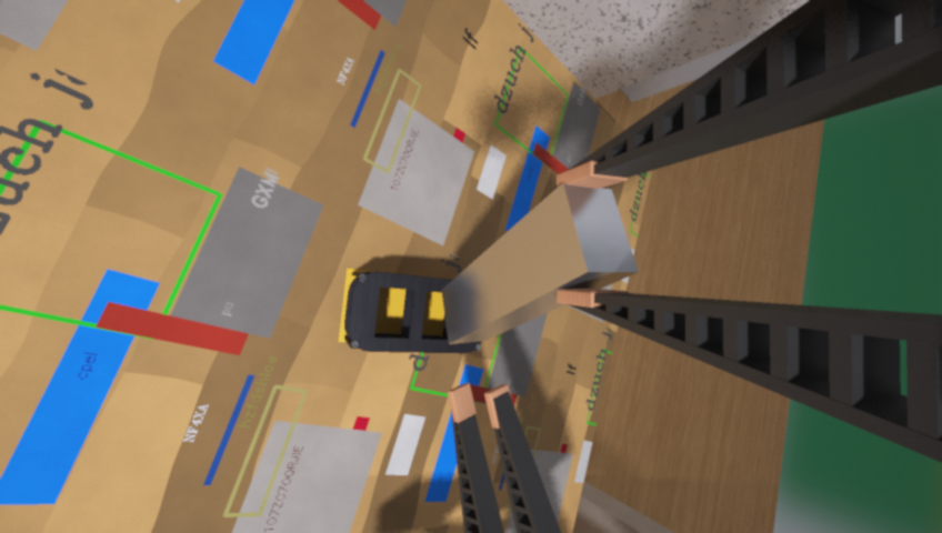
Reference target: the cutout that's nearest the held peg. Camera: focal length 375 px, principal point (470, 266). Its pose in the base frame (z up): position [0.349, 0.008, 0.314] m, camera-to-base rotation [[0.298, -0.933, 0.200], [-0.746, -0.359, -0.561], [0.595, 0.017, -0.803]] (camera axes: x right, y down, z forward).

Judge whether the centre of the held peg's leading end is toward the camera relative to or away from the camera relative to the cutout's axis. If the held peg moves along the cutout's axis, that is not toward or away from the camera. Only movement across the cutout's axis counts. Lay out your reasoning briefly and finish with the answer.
Tip at (462, 315), cutout at (439, 316)
Gap along the axis ≈ 45.3 mm
Pushed straight in, it lands at (438, 308)
Its miss has a component of 3.7 px toward the camera
Scale that way ≈ 1.23 px/mm
Offset = 3.7 / 1.23 = 3.0 mm
Answer: Toward
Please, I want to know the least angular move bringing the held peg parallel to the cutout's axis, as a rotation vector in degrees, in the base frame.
[6, -20, 4]
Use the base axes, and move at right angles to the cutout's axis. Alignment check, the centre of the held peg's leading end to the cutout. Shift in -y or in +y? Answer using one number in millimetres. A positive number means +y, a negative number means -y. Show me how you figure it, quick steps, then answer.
Move down in the image ≈ 5.1 mm, along [-1.00, -0.05, -0.04]
Move away from the camera ≈ 3.0 mm, along [0.04, -0.98, 0.19]
y: 5.1 × -0.05 + 3.0 × -0.98 = -3.2 mm
Answer: -3.2
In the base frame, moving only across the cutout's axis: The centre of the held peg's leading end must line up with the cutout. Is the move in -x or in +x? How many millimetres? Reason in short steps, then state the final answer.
Move down in the image ≈ 5.1 mm, along [-1.00, -0.05, -0.04]
Move away from the camera ≈ 3.0 mm, along [0.04, -0.98, 0.19]
x: 5.1 × -1.0 + 3.0 × 0.04 = -5.0 mm
Answer: -x, 5.0 mm
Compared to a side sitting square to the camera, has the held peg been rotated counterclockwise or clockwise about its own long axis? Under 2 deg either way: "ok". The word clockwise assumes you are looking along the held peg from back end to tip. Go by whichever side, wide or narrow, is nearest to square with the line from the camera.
Clockwise
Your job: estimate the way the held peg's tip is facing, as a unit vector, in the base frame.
[-0.30, -0.28, -0.91]
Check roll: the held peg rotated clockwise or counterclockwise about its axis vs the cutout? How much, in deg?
Counterclockwise, 6 deg
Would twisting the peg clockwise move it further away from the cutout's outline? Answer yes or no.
No
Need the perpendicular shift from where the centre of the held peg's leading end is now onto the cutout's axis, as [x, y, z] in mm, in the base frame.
[-4.9, -3.2, 0.4]
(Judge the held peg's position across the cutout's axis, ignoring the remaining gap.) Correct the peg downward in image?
Yes
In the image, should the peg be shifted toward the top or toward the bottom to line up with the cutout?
Toward the bottom
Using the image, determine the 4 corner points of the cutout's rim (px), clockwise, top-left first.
(426, 291), (457, 294), (452, 340), (421, 339)
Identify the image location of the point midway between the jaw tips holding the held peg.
(573, 239)
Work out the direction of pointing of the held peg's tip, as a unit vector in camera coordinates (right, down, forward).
[-0.42, 0.37, 0.83]
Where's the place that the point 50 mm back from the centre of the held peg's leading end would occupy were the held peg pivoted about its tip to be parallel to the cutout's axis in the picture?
(501, 326)
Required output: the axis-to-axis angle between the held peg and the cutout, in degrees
21 deg
